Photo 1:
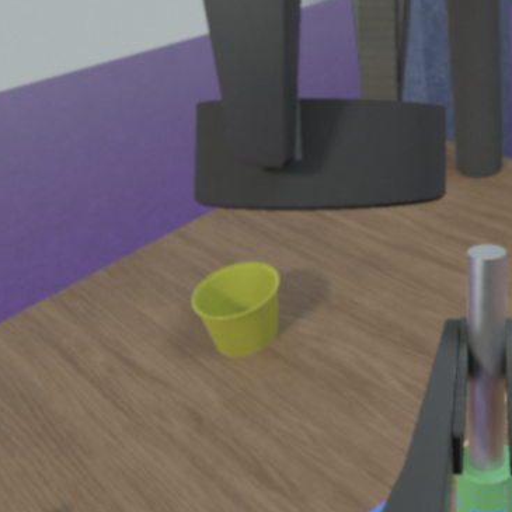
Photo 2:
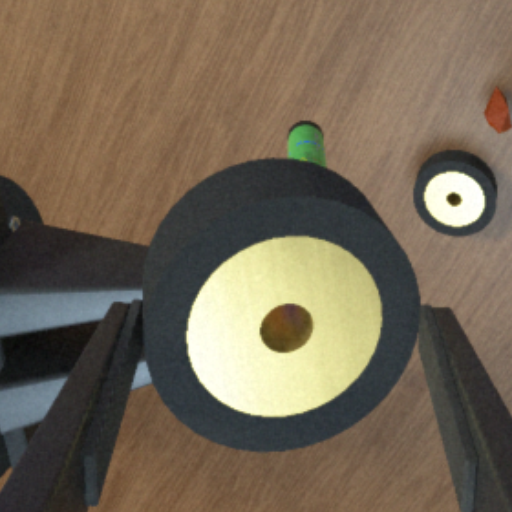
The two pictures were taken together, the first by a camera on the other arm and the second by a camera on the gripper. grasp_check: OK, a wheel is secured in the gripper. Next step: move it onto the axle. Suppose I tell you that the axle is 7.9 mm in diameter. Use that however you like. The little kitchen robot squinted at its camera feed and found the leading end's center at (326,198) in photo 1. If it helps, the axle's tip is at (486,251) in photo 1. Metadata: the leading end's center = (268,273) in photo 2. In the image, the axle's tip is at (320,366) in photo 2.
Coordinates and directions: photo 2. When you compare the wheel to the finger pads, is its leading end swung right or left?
left
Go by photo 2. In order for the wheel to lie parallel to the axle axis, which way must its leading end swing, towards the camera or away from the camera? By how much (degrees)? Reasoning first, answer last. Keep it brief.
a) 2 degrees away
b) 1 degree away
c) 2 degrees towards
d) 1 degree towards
If it were straight, the wheel would be seen about 32° from end-on
It's seen about 31° from end-on
Its rear end leans 32 - 31 = 1° towards the camera, so its leading end points away from the camera
=> d
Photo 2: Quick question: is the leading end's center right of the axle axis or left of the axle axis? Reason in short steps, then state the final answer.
Leading end at (268,273), axle at (320,366)
Gap along the axis ≈ 12.8 mm
Pushed straight on, it lands at (269,238)
Its miss has a component of 47.9 px left
Scale that way ≈ 4.9 px/mm
Offset = 47.9 / 4.9 = 9.8 mm
=> left
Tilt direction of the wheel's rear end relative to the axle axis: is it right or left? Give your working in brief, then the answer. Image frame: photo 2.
Leading end at (268,273)
10 mm back along its center line: (278,303)
If it were straight, that would be at (267,305)
The difference has a component of 11.5 px right
At about 5.85 px/mm, that's 11.5 / 5.85 = 2.0 mm
Its rear end leans asin(2.0 / 10) = 12° that way, so its leading end points left
=> right
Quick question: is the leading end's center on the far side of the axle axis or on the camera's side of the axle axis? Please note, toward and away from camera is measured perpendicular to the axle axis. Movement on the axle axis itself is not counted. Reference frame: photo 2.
camera's side
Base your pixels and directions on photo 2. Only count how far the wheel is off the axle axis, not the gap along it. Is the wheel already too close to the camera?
Yes
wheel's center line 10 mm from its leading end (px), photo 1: (326,145)
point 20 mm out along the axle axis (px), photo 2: (324,439)
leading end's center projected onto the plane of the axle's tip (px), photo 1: (328,262)
